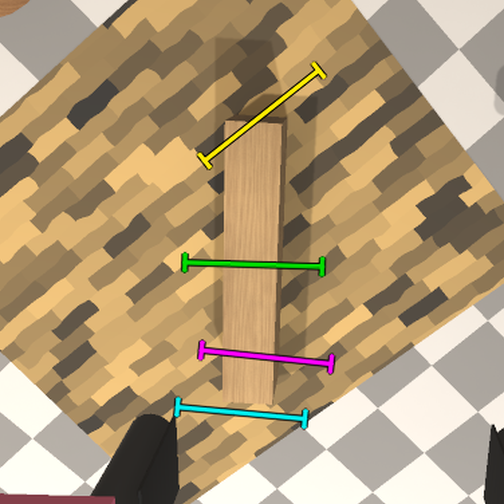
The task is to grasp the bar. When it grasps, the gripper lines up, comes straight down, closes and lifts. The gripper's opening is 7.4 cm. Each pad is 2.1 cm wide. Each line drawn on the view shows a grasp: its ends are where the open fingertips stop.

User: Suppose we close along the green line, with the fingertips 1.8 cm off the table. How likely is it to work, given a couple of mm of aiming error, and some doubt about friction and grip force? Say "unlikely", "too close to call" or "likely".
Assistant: likely
